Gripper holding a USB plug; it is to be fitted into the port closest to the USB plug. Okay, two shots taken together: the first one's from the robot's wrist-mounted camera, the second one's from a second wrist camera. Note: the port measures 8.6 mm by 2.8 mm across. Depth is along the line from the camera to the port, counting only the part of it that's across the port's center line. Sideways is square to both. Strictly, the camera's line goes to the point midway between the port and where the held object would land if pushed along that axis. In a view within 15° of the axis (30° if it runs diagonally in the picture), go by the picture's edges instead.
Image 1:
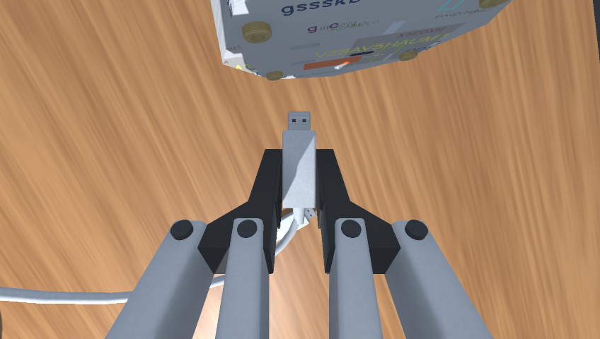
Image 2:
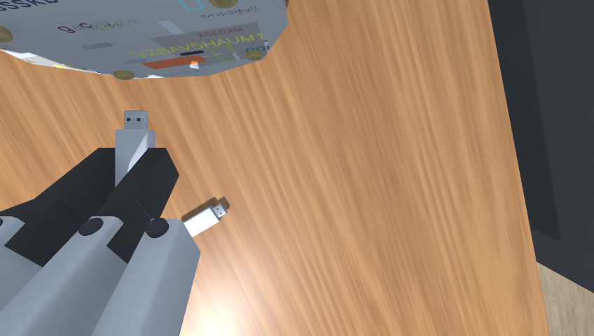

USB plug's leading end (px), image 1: [299, 112]
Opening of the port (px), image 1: [303, 62]
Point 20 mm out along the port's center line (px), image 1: [310, 119]
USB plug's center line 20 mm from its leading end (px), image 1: [299, 166]
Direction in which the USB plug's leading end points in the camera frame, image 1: [0.00, -1.00, 0.01]
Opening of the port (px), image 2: [134, 61]
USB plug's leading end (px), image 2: [136, 111]
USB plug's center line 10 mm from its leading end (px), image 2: [136, 138]
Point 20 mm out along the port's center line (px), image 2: [149, 118]
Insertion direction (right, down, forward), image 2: [-0.14, -0.97, -0.18]
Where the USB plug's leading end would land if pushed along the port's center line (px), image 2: [123, 63]
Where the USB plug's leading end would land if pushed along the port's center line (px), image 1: [292, 63]

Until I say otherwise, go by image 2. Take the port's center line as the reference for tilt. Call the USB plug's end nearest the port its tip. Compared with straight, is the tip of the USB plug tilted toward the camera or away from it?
The tip is tilted 5° away from the camera.

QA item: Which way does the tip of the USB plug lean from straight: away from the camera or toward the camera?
The tip leans 5° away from the camera.

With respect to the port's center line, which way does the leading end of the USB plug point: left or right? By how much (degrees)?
13° right

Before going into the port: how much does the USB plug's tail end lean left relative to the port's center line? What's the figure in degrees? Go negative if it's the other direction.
13

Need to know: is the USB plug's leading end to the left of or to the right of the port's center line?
Left

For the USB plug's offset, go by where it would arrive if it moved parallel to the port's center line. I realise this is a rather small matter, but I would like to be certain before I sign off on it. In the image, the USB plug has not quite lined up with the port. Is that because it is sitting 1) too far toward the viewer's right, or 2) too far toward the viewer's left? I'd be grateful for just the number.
2

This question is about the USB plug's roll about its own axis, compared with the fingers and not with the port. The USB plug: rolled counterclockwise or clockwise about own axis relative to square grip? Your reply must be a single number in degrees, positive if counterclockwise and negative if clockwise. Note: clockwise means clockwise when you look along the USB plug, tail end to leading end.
0

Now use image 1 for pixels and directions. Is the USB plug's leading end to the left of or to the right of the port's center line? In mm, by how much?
3.9 mm left

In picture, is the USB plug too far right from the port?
No
